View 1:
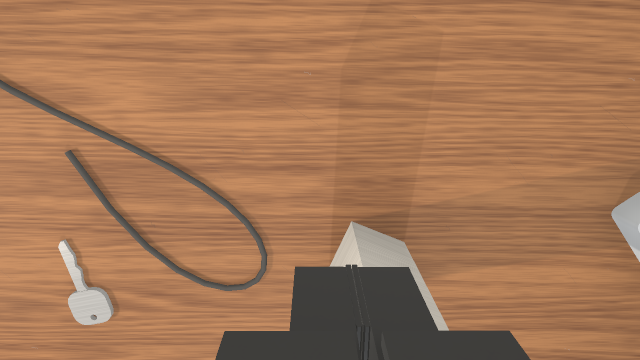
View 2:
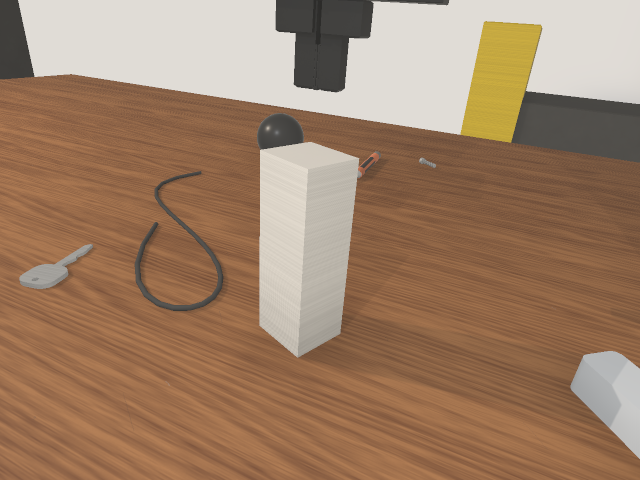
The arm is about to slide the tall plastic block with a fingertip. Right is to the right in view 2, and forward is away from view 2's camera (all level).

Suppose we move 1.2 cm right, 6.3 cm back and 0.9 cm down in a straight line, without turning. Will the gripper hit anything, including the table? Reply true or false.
false
